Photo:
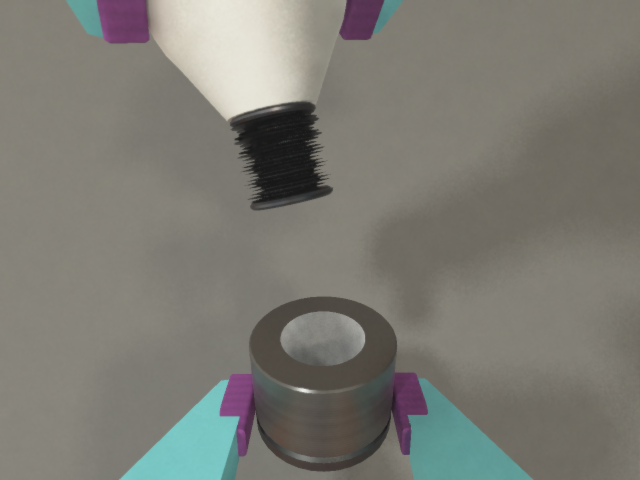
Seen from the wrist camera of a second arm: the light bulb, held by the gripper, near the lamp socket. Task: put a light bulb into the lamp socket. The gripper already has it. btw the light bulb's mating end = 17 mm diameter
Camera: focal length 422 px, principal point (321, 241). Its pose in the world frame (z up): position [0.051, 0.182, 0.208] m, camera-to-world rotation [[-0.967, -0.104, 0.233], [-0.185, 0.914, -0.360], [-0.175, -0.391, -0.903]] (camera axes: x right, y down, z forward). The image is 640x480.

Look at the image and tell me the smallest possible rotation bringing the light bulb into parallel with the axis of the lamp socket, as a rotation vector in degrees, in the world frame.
[-12, -11, -10]

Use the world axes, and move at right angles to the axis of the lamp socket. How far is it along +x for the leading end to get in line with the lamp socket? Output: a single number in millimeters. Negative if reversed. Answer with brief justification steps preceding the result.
Move right ≈ 5.5 mm, along [-0.96, -0.22, -0.19]
Move farther from the camera ≈ -3.5 mm, along [0.29, -0.72, -0.63]
x: 5.5 × -0.96 + -3.5 × 0.29 = -6.3 mm
=> -6.3

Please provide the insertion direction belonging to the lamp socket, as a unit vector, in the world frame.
[0.00, 0.66, -0.75]

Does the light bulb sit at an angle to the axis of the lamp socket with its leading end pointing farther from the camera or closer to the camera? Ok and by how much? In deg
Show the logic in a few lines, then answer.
If it were straight, the light bulb would be seen about 69° from end-on
It's seen about 86° from end-on
Its rear end leans 86 - 69 = 17° farther from the camera, so its leading end points closer to the camera
=> closer, 17°

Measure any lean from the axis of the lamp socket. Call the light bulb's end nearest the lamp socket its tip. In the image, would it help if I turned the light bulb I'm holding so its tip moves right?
No

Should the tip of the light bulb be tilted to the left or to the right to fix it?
The tip should be tilted to the left.

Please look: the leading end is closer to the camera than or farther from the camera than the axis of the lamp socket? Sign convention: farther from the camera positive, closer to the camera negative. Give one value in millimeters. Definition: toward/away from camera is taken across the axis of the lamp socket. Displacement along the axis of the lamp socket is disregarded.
3.5

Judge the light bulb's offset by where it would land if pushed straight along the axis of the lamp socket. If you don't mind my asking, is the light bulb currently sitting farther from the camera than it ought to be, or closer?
farther
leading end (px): (292, 201)
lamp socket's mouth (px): (322, 336)
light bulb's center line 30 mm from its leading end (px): (256, 39)
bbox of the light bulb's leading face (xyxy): [253, 192, 330, 210]
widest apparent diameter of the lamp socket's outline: 85 px
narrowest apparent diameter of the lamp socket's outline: 54 px
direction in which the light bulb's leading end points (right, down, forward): [0.21, 0.96, 0.17]
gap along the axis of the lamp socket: 30.2 mm
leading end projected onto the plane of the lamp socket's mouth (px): (297, 327)
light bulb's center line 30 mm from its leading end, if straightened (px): (285, 28)
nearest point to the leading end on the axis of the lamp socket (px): (321, 207)
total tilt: 20°
